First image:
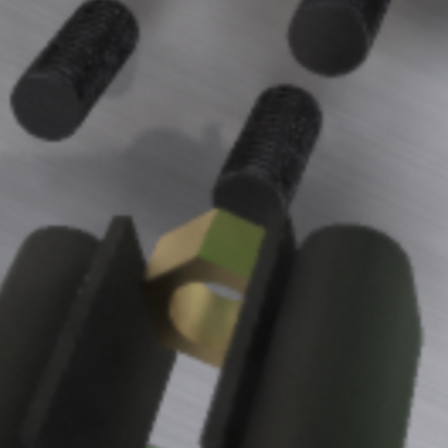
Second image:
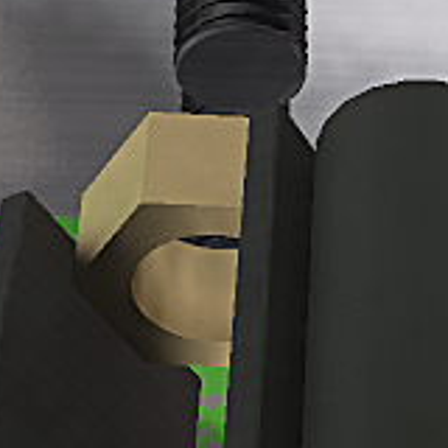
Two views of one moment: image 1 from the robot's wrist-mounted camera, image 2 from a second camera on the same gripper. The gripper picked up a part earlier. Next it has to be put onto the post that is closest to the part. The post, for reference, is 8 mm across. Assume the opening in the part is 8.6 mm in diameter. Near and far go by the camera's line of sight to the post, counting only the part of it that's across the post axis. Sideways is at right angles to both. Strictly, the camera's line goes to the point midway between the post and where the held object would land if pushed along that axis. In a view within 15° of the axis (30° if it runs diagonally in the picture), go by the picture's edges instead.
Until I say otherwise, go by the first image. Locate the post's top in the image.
(247, 204)
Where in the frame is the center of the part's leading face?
(233, 267)
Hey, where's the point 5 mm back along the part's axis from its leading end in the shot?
(219, 303)
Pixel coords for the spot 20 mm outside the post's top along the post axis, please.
(192, 330)
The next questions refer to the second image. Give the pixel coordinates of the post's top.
(240, 73)
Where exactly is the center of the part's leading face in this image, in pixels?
(219, 196)
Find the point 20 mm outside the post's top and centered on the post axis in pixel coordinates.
(238, 363)
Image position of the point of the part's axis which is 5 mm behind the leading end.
(215, 264)
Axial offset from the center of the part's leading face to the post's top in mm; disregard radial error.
9.3 mm
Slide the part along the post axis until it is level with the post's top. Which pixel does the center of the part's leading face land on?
(221, 69)
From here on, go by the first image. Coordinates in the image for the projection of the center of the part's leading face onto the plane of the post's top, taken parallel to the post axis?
(256, 211)
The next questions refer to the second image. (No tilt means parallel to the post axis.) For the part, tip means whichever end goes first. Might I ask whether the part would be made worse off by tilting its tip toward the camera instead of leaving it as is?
No
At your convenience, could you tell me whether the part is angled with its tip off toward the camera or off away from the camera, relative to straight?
Away
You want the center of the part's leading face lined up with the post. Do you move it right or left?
right
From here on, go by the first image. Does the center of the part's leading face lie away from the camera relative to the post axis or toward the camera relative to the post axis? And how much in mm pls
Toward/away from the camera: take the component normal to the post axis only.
0.3 mm away
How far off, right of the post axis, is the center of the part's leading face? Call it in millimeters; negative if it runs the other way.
1.1
